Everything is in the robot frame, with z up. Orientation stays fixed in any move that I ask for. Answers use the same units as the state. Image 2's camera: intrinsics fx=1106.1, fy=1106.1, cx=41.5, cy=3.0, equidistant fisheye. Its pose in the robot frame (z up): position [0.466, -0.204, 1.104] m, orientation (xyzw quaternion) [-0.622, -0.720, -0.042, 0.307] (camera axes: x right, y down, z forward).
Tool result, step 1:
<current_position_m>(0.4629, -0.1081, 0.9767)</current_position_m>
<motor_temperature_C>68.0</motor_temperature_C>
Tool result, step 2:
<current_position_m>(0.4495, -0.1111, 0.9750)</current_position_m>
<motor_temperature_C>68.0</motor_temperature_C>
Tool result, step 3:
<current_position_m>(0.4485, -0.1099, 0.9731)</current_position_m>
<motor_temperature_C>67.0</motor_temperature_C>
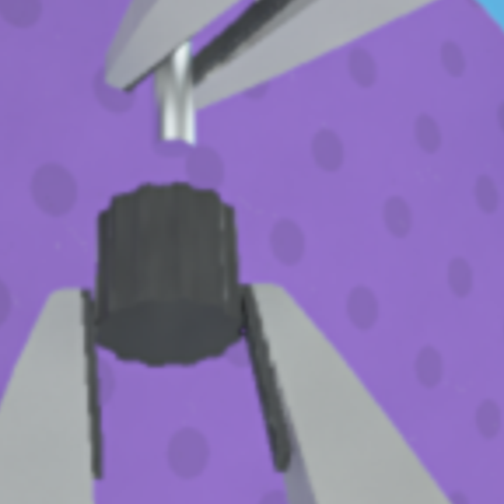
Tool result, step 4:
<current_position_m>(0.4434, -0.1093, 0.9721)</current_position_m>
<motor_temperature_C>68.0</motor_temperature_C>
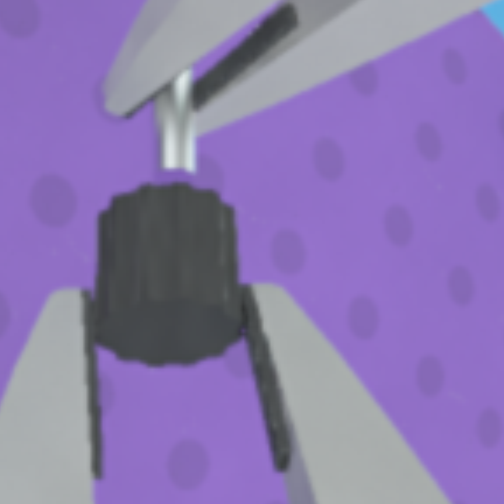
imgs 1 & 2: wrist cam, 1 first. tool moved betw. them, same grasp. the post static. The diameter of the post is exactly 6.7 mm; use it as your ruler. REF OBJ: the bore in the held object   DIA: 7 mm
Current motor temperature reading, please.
68.0 C
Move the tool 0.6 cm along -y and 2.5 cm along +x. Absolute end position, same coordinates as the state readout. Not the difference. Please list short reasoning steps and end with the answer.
Now at (0.4434, -0.1093, 0.9721)
Move by (0.0250, -0.0060, 0.0000)
x: 0.4434 + 0.0250 = 0.4684
y: -0.1093 - 0.0060 = -0.1153
z: 0.9721 + 0.0000 = 0.9721
So: (0.4684, -0.1153, 0.9721)
